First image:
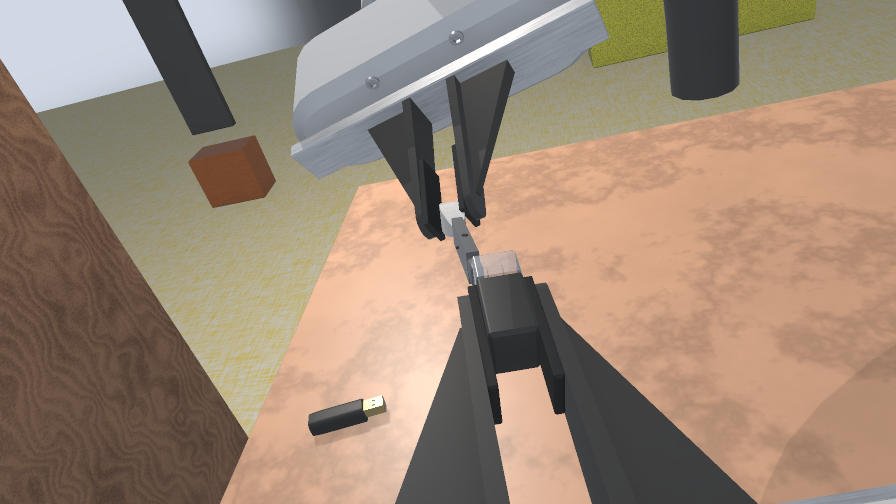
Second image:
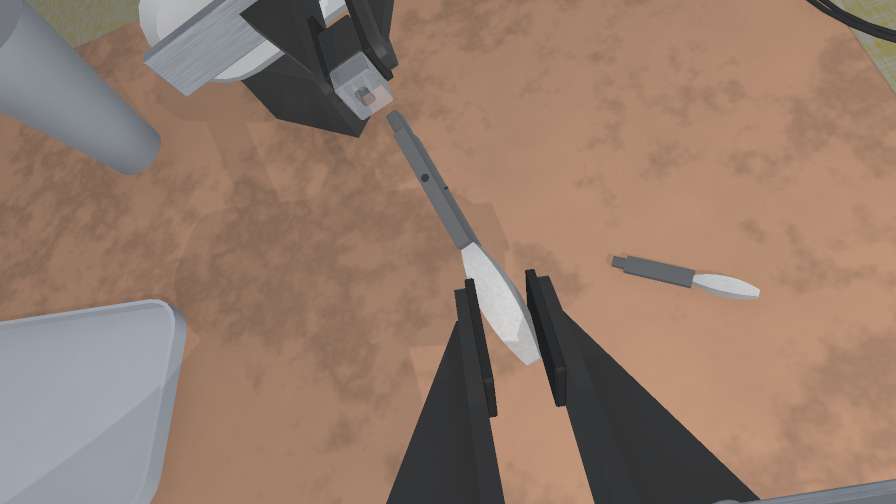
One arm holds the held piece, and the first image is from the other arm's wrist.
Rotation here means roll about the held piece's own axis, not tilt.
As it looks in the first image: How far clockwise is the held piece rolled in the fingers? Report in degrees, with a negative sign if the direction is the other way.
22
